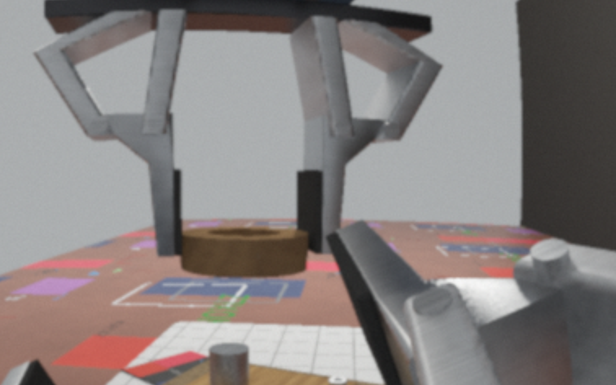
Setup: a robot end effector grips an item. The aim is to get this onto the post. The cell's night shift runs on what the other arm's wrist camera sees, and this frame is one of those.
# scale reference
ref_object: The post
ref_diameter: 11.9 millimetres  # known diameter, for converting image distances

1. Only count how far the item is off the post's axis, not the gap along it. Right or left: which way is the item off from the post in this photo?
It's off to the right.

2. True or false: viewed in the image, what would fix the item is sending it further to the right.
False

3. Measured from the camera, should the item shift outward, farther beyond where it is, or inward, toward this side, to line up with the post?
Inward
